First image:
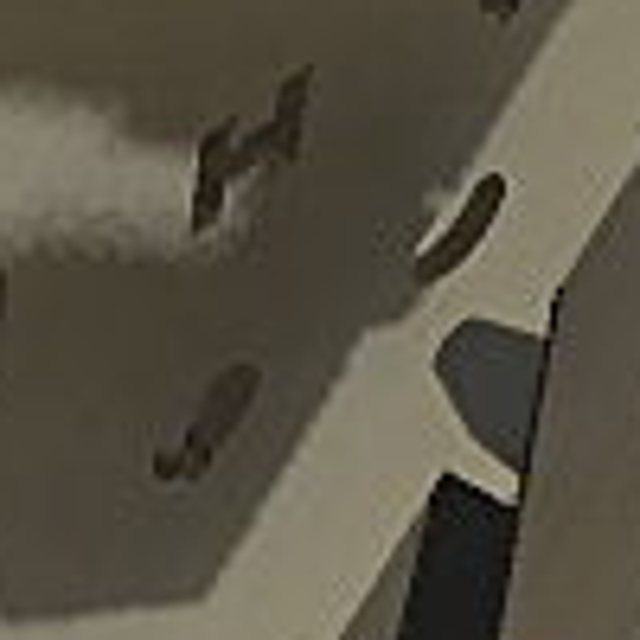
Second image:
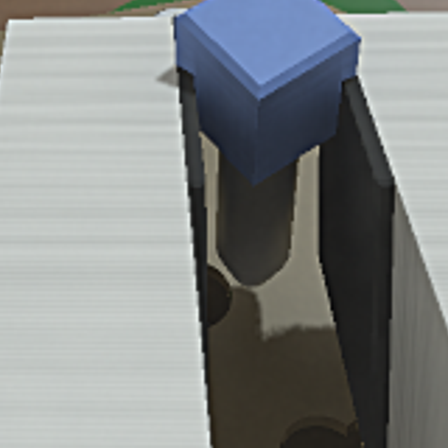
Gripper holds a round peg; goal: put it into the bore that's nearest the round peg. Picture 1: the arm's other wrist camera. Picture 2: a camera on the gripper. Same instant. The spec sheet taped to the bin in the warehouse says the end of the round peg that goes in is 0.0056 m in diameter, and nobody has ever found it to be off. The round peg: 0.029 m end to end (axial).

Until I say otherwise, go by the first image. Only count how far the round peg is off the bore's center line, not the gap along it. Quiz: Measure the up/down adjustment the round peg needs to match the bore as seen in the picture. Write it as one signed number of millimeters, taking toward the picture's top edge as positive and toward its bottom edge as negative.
+4 mm
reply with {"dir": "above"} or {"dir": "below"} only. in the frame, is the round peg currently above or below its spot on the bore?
{"dir": "below"}
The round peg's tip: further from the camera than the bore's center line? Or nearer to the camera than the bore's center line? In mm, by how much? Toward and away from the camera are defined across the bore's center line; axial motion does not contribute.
2 mm further
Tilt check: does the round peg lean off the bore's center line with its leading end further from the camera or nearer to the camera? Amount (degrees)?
0°
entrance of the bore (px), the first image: (458, 230)
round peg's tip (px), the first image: (455, 343)
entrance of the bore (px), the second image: (192, 294)
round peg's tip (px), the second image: (251, 269)
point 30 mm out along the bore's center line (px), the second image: (196, 46)
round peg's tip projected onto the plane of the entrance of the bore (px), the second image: (250, 286)
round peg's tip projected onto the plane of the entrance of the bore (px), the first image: (416, 311)
